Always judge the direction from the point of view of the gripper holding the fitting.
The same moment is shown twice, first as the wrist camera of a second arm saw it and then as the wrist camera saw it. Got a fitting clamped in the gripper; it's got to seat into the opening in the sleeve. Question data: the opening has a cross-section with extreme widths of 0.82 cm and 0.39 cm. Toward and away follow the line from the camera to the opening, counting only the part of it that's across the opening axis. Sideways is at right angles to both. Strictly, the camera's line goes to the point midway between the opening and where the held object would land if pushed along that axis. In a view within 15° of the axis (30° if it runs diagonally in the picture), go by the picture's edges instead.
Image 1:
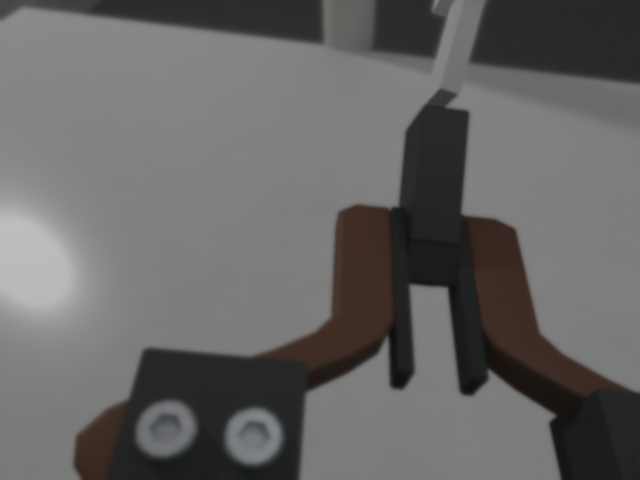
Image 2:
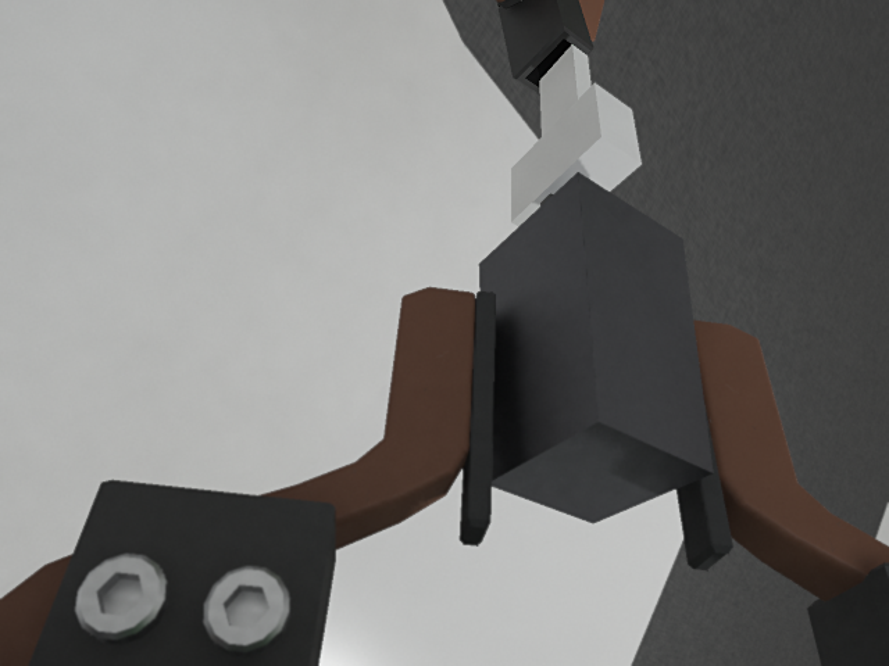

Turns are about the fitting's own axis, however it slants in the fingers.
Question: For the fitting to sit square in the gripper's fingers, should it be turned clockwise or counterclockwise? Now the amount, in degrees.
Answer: 27° counterclockwise
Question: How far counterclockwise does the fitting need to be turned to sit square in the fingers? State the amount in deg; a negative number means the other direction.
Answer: 27
